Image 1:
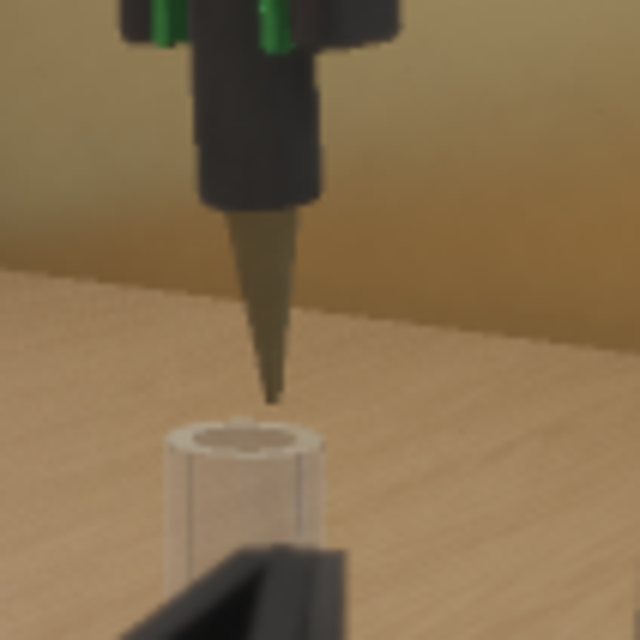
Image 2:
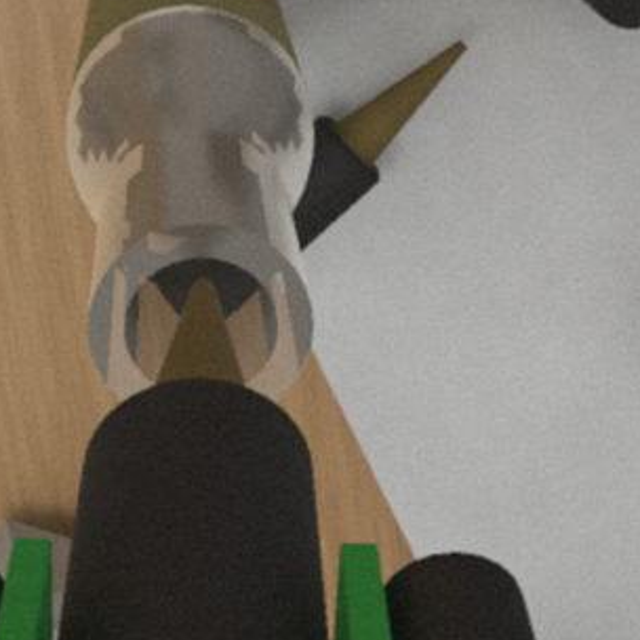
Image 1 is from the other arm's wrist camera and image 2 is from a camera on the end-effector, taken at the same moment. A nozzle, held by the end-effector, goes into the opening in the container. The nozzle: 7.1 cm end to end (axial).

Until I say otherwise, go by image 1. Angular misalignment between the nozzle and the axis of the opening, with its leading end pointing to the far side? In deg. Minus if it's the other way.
2
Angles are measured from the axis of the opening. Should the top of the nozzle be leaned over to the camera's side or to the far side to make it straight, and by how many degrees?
To the far side, 2 degrees.
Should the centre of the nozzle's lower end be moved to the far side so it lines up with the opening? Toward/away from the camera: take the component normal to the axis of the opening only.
No
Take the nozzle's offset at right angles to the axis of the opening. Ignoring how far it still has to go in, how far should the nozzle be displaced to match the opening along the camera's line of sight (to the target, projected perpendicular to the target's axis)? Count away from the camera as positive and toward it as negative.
-4.4 mm
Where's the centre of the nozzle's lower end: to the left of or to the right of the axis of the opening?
Right
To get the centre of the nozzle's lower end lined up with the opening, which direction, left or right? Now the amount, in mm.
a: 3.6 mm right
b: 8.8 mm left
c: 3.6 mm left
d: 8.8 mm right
c
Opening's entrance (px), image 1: (245, 438)
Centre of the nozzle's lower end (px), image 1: (273, 403)
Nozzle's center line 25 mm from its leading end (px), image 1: (262, 218)
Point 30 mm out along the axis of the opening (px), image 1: (249, 212)
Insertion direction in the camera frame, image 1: [-0.04, 0.97, 0.22]
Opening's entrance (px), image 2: (201, 329)
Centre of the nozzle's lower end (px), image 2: (203, 289)
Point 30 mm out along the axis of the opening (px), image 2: (211, 505)
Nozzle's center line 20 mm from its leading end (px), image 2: (199, 413)
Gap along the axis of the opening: 3.8 mm
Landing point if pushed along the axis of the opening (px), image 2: (202, 271)
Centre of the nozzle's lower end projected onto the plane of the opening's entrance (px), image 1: (273, 431)
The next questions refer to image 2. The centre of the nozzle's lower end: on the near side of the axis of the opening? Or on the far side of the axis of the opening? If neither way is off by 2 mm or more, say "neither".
Near side
